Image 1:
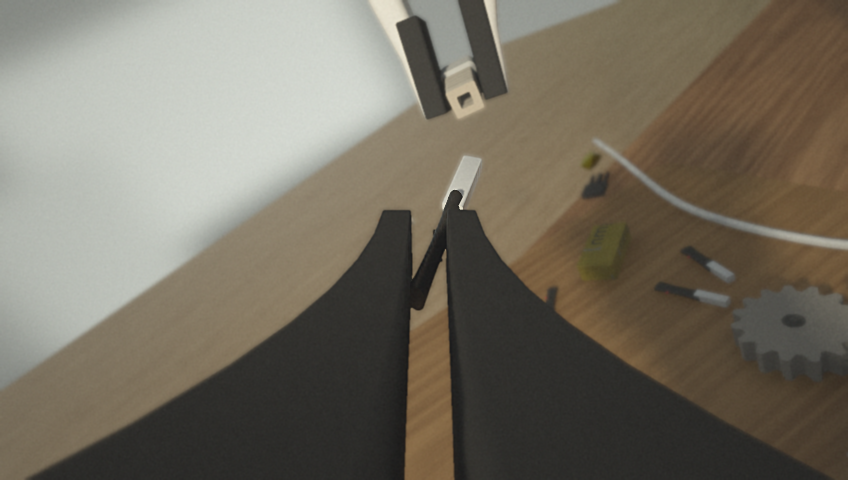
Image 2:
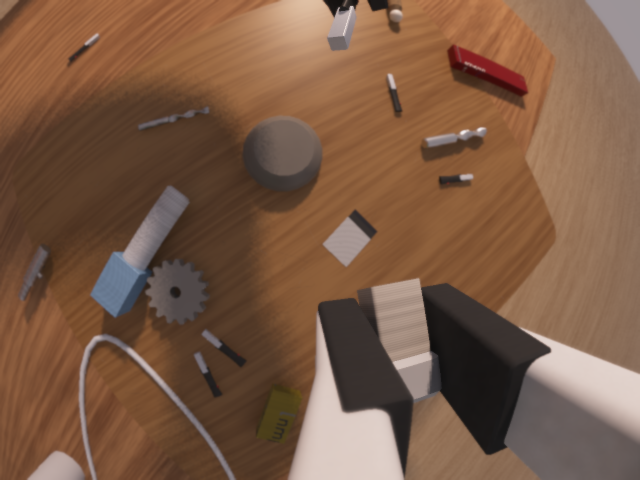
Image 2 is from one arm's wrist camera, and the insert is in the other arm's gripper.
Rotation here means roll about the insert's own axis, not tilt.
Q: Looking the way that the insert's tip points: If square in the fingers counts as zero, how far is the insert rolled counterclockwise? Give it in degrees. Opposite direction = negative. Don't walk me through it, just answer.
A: 2
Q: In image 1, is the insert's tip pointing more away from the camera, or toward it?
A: Away
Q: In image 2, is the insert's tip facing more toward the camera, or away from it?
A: Toward
